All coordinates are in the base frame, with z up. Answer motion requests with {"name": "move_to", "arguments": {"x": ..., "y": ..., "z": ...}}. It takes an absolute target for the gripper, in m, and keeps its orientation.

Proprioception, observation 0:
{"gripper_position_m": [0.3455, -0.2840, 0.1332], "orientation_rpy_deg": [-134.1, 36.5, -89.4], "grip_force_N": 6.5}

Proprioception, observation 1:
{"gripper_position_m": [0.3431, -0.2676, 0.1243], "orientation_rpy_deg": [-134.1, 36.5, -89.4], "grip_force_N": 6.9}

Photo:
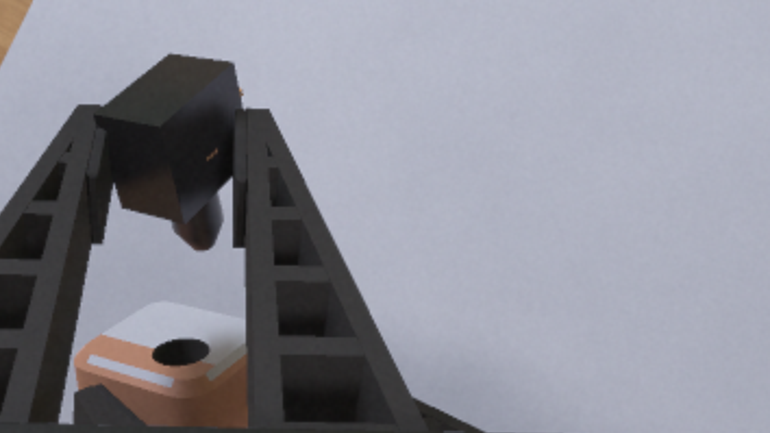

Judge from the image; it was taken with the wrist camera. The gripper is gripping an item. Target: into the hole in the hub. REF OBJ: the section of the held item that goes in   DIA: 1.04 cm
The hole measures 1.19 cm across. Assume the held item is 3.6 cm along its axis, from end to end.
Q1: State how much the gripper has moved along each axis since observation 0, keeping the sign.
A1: [-0.0024, 0.0164, -0.0089]
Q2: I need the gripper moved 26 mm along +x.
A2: {"name": "move_to", "arguments": {"x": 0.3691, "y": -0.2676, "z": 0.1243}}
